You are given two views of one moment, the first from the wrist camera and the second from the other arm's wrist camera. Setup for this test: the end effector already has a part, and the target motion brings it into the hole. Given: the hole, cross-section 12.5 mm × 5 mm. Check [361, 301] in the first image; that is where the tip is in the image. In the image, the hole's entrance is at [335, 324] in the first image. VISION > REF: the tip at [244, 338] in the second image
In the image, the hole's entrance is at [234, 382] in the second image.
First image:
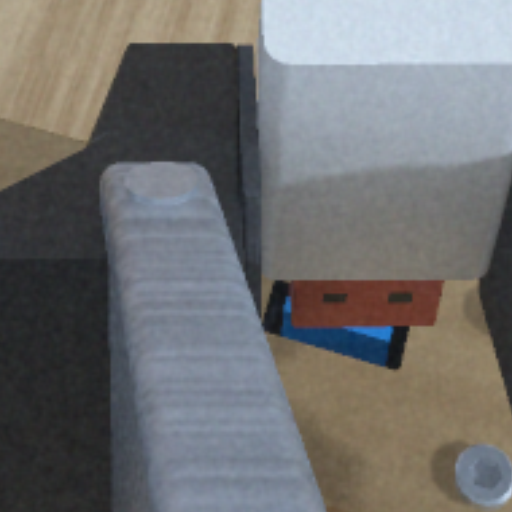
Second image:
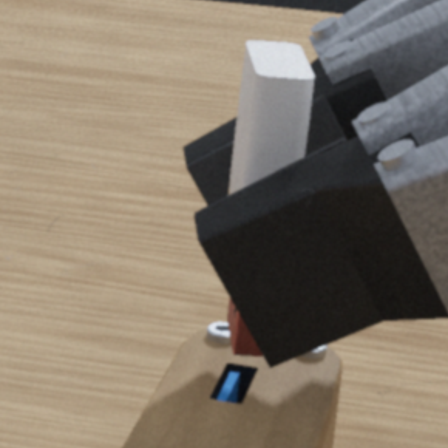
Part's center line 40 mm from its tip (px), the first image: [396, 37]
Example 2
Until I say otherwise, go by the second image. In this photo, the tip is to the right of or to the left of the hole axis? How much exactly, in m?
Right, 0.001 m
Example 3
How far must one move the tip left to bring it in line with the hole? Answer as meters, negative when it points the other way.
+0.001
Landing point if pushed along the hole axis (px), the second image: [241, 377]
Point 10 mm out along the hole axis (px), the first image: [342, 269]
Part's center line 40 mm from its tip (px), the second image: [276, 80]
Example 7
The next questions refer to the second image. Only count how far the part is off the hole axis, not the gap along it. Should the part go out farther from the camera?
No
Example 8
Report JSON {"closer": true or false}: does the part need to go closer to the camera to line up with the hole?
{"closer": true}
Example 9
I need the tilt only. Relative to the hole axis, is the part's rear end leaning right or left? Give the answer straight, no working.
Right
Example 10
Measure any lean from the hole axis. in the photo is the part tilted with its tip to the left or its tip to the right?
left
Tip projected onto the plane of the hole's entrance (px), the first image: [356, 337]
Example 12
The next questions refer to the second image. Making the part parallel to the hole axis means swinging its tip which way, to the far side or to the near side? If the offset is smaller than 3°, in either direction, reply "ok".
ok
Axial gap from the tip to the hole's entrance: 0.007 m
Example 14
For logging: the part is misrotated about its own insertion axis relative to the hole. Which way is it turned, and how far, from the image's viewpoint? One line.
counterclockwise 17.0 degrees
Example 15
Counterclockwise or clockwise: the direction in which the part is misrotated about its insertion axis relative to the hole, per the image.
counterclockwise
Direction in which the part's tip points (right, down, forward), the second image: [-0.08, 0.91, 0.40]
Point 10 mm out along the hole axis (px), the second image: [239, 322]
